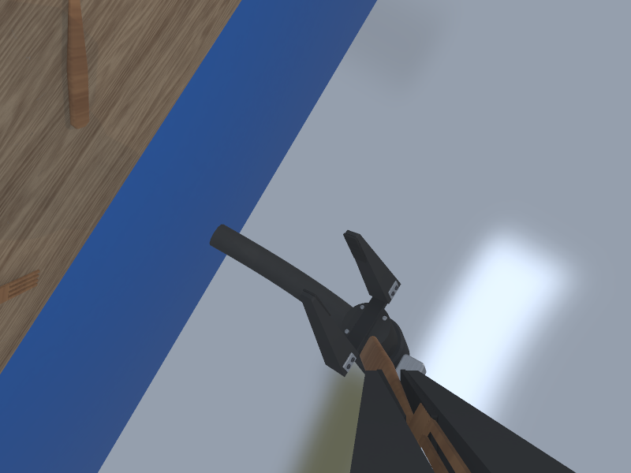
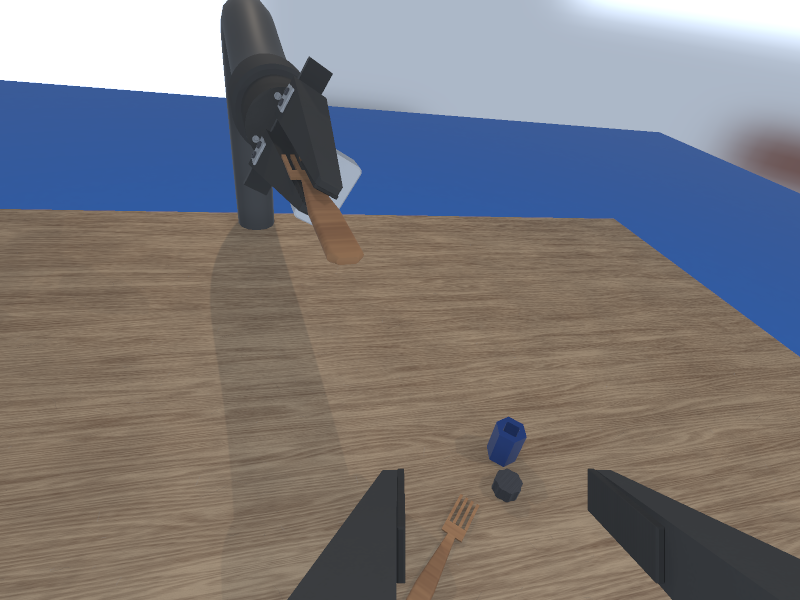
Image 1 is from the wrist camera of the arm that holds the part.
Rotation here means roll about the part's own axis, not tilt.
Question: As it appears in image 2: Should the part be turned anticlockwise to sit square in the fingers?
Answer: No
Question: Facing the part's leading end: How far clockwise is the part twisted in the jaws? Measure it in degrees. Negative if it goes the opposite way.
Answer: -29
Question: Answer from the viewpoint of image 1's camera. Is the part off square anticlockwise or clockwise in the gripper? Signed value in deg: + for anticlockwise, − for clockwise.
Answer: -29
